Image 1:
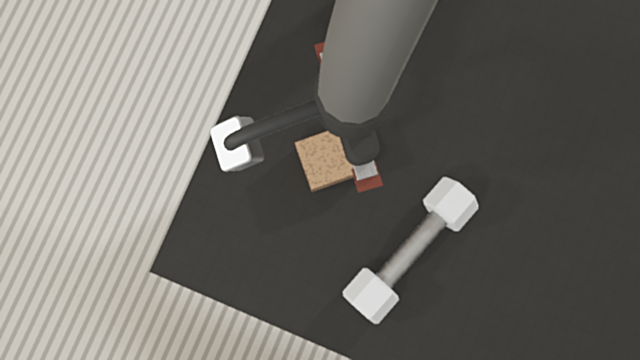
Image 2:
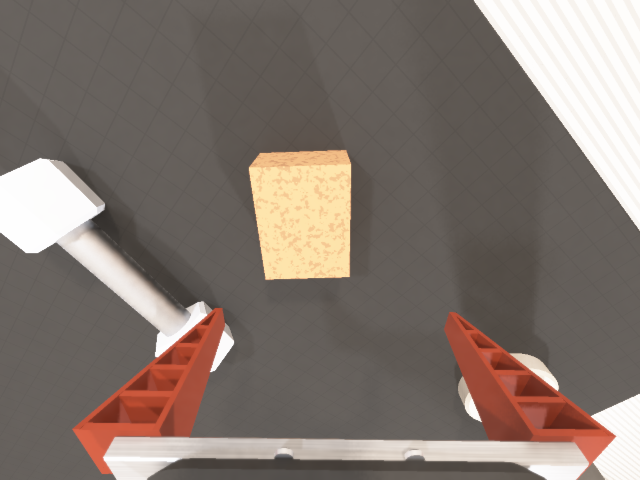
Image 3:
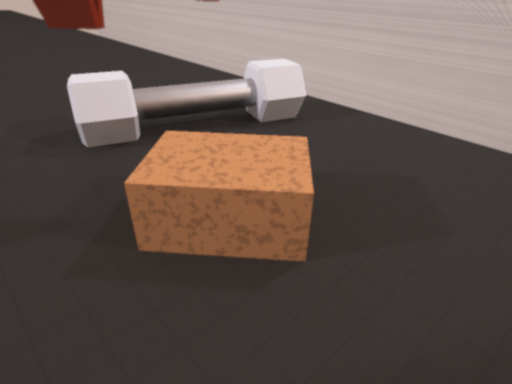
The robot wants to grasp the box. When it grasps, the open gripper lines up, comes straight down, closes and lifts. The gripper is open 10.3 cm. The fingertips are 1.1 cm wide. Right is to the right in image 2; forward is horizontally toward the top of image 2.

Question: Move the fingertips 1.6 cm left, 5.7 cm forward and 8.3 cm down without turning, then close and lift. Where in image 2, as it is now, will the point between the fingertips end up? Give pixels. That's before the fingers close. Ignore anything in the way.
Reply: (306, 152)

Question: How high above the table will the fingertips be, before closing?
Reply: 1.6 cm

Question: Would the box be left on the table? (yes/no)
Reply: no

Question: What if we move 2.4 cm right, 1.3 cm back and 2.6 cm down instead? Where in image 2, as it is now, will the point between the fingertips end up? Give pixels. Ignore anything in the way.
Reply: (376, 302)

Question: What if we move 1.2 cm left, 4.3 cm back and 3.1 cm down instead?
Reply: (313, 334)

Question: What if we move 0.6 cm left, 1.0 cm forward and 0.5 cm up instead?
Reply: (323, 310)

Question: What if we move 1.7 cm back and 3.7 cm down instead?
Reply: (332, 296)
